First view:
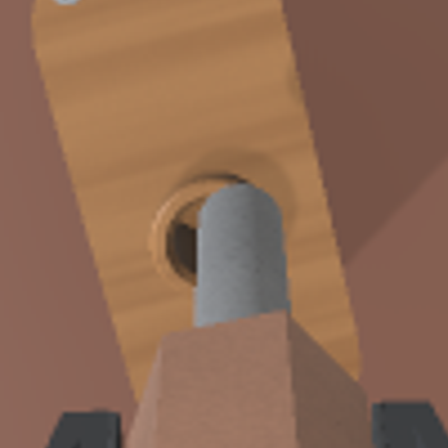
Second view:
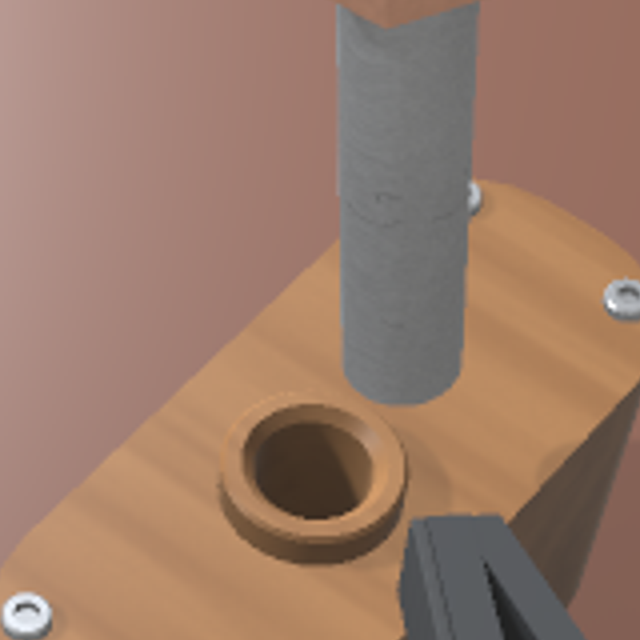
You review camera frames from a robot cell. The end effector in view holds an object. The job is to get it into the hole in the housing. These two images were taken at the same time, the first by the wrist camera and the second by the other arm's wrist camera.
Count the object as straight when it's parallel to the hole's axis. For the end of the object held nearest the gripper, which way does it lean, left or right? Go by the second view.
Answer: left

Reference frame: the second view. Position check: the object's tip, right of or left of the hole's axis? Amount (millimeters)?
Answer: Right, 5.3 mm

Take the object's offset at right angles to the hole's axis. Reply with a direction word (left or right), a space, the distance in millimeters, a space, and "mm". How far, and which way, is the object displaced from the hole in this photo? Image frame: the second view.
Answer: right 5.3 mm

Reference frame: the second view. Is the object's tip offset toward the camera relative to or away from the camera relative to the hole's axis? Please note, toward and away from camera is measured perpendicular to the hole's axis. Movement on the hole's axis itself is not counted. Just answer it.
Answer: Away

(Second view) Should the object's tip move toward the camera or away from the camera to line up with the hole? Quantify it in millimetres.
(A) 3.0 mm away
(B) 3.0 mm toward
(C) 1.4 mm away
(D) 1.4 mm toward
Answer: B

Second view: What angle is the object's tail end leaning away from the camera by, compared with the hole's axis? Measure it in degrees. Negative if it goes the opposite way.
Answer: 0
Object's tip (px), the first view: (240, 223)
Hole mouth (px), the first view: (215, 242)
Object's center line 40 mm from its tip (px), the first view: (245, 393)
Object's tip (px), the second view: (401, 359)
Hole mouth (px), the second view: (315, 462)
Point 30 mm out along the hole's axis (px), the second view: (354, 212)
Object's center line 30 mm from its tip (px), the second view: (406, 75)
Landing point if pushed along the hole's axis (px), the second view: (385, 445)
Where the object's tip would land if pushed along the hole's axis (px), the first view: (231, 195)

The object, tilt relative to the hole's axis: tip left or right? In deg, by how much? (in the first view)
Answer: Right, 6°

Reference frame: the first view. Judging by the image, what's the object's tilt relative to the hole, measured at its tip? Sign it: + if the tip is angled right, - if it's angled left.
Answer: 6°

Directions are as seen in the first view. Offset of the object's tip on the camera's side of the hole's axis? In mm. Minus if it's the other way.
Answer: 5.1

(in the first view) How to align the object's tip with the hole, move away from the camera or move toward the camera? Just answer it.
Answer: Away
